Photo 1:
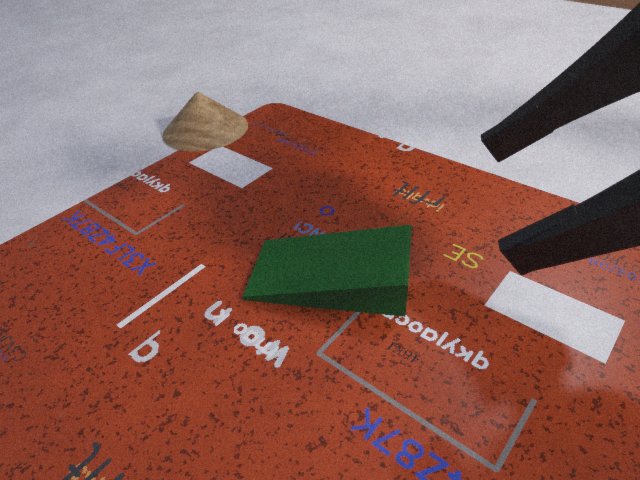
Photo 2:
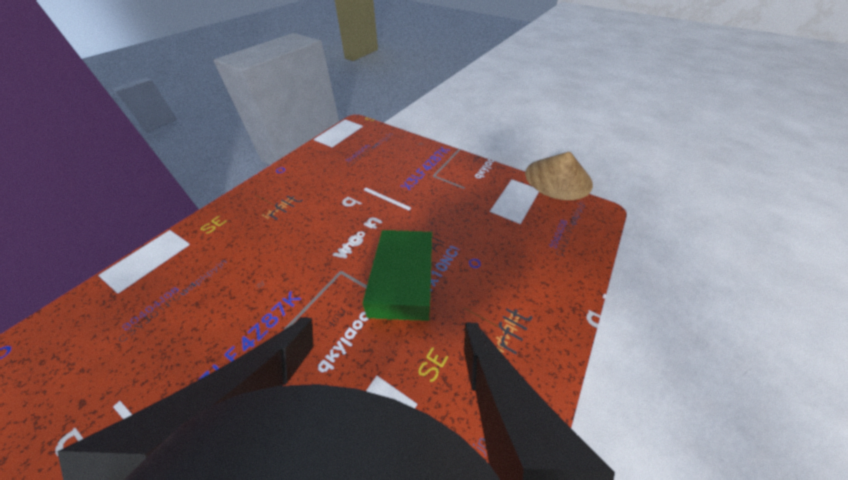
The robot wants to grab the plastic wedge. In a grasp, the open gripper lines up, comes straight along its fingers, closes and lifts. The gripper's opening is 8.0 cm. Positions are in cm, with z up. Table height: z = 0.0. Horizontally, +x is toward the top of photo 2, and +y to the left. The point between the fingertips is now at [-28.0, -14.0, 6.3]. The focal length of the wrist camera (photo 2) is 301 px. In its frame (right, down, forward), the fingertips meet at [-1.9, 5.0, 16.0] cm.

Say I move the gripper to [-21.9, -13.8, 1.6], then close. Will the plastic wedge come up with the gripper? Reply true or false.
true

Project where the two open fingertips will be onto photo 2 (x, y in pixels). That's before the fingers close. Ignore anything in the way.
[346, 282] and [448, 285]
